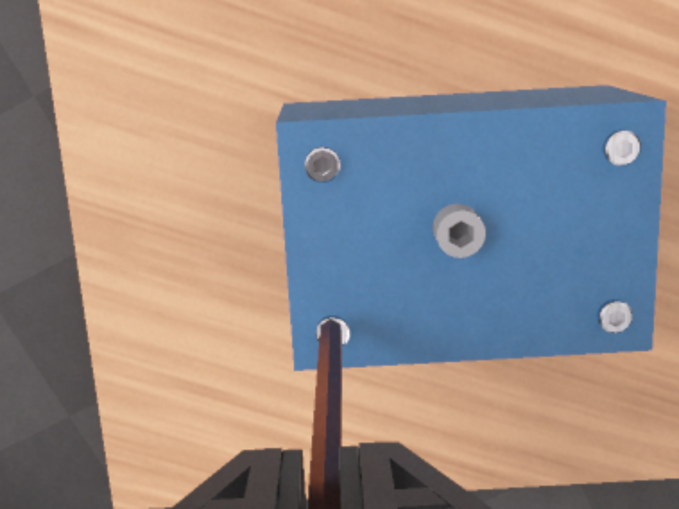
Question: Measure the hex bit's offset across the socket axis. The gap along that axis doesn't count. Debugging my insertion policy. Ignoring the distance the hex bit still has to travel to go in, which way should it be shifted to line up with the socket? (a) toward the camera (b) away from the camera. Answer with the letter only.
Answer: a
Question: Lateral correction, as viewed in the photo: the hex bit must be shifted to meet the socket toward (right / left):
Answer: Right
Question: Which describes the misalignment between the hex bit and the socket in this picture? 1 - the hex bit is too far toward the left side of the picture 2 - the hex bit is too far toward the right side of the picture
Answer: 1
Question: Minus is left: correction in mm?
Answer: 18.8 mm
